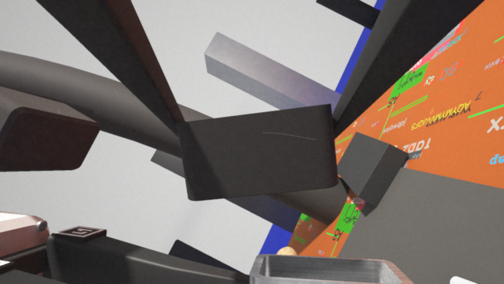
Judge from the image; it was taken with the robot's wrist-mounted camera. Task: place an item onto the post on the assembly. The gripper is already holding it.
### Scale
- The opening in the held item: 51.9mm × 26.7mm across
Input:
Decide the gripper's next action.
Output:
Swing the item's rear end 6° right and 11° to the far side, pivoting on its leading end. Twist it 2° clockwise, as seen from its rear end. Shift the item 23 mm right and 8 mm to the near side. Then push it straight on.
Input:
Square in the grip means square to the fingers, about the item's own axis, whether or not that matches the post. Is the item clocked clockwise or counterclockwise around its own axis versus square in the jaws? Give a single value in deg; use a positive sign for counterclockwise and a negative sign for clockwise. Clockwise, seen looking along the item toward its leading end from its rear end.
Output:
-4
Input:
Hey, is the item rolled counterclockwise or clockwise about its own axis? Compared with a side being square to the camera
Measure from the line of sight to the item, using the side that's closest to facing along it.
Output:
Clockwise
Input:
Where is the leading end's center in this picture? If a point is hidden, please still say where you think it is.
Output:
(263, 184)
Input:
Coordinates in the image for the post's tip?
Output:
(325, 267)
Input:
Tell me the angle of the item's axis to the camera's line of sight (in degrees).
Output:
76
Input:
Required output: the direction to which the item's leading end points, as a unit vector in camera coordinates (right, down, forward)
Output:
[0.12, 0.99, 0.10]
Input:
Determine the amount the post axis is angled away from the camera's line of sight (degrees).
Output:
72
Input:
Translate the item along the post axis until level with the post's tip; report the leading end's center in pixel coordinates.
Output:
(262, 257)
